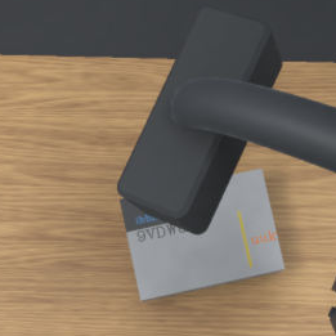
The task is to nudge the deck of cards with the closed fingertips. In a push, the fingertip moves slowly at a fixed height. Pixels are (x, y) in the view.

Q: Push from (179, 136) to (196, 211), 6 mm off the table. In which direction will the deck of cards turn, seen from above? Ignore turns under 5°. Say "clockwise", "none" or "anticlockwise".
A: none
